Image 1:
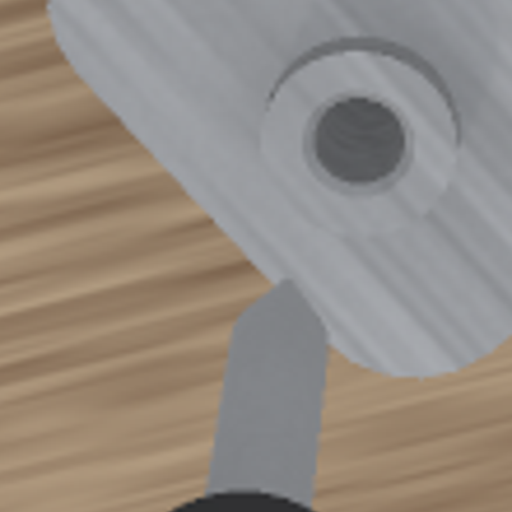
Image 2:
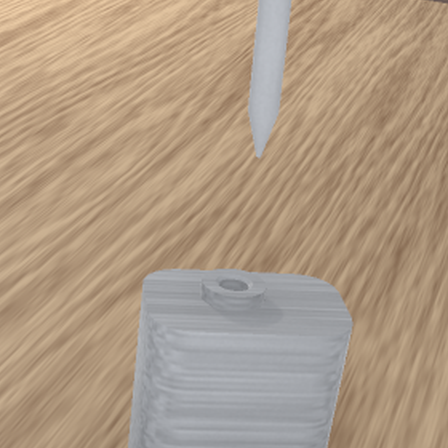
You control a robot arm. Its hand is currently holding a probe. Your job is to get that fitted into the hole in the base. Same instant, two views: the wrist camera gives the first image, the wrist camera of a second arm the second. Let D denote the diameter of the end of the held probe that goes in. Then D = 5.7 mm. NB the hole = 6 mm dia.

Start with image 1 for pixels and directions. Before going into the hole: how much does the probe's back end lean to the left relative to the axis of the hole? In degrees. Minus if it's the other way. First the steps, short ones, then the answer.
Leading end at [287, 284]
20 mm back along its center line: [268, 427]
If it were straight, that would be at [260, 417]
The difference has a component of 9.4 px to the right
At about 18.15 px/mm, that's 9.4 / 18.15 = 0.5 mm
Its back end leans asin(0.5 / 20) = 1° that way, so its leading end points to the left
=> -1
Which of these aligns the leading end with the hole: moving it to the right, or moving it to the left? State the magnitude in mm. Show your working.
Leading end at [287, 284], hole at [358, 144]
Gap along the axis ≈ 25.0 mm
Pushed straight in, it lands at [315, 145]
Its miss has a component of 42.0 px to the left
Scale that way ≈ 15.2 px/mm
Offset = 42.0 / 15.2 = 2.8 mm
=> 2.8 mm right
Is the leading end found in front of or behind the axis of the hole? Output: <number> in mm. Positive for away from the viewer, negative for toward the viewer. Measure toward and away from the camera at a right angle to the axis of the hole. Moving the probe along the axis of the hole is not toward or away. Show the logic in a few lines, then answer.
Image 1: leading end at [287, 284], hole at [358, 144]
Image 2: leading end at [258, 156], hole at [234, 282]
Let g be the gap along the axis, d the offset away from image 1's camera, and s the offset to the right in image 1
s ≈ -2.8 mm
In image 1 it looks 9.0 mm out along the axis: 0.34 g + 0.94 d + 0.01 s = 9.0
In image 2 it looks 23.8 mm out along the axis: 0.91 g + 0.27 d - 0.33 s = 23.8
Solving: g = 25.0 mm, d = 0.6 mm
=> 0.6
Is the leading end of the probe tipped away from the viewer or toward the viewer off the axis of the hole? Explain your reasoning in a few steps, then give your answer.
Leading end at [287, 284]
20 mm back along its center line: [268, 427]
If it were straight, that would be at [260, 417]
The difference has a component of 8.9 px away from the viewer
At about 16.7 px/mm, that's 8.9 / 16.7 = 0.5 mm
Its back end leans asin(0.5 / 20) = 1° that way, so its leading end points toward the viewer
=> Toward
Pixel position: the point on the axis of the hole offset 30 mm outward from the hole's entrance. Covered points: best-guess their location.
[329, 314]
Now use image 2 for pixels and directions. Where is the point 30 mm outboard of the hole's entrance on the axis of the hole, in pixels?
[255, 134]
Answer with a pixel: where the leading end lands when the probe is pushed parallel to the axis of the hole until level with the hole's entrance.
[241, 278]
